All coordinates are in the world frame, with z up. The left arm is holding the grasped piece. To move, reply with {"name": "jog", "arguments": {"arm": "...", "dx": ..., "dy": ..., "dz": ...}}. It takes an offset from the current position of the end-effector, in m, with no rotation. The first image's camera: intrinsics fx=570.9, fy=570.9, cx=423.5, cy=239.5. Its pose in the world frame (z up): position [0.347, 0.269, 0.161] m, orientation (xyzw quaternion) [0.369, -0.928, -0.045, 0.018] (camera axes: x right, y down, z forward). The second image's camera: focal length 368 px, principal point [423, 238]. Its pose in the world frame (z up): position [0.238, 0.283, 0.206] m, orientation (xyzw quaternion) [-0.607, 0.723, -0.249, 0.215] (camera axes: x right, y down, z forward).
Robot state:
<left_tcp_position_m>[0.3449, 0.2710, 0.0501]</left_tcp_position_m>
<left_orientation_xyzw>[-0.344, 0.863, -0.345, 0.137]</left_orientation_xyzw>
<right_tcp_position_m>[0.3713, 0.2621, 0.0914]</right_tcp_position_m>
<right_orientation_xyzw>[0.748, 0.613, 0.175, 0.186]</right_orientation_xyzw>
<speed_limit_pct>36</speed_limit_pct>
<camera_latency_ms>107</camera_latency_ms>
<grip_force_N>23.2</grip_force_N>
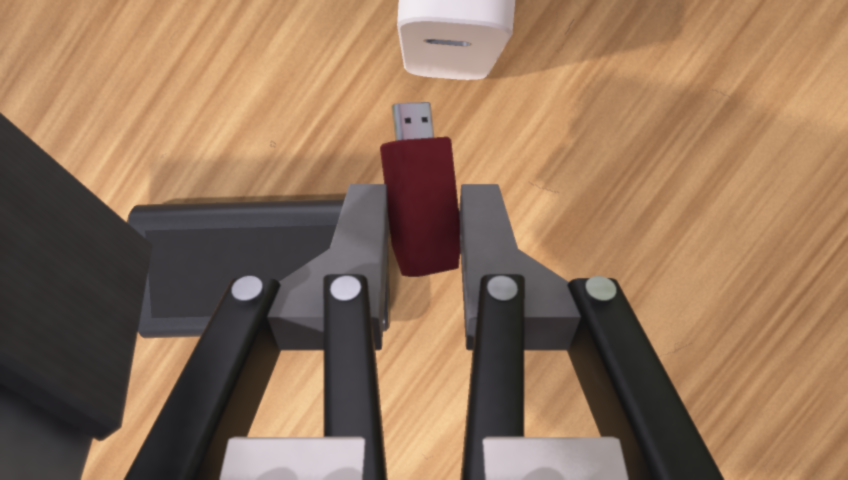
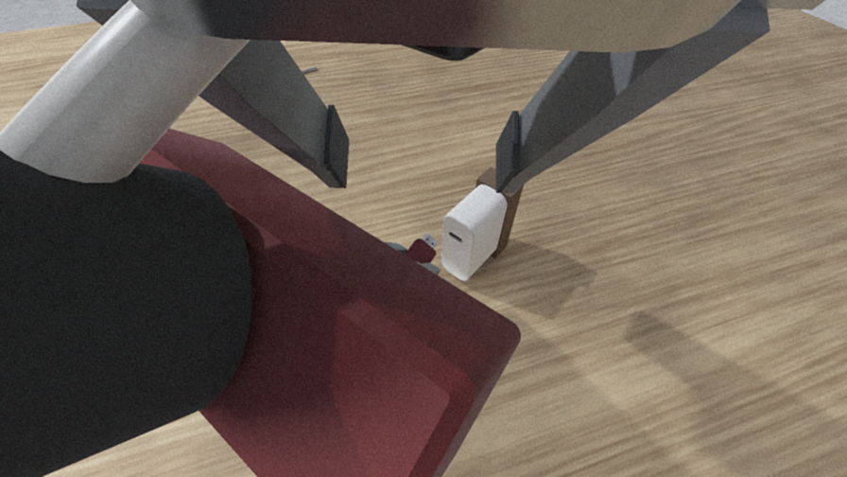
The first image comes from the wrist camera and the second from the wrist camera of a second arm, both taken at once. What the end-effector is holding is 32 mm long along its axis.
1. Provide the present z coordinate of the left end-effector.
0.0501 m

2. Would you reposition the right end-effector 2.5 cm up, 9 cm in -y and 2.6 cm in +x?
{"name": "jog", "arguments": {"arm": "right", "dx": 0.0260, "dy": -0.0900, "dz": 0.0250}}

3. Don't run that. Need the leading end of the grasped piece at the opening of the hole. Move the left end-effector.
{"name": "jog", "arguments": {"arm": "left", "dx": 0.0037, "dy": -0.0143, "dz": -0.0069}}

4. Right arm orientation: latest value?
[0.748, 0.613, 0.175, 0.186]
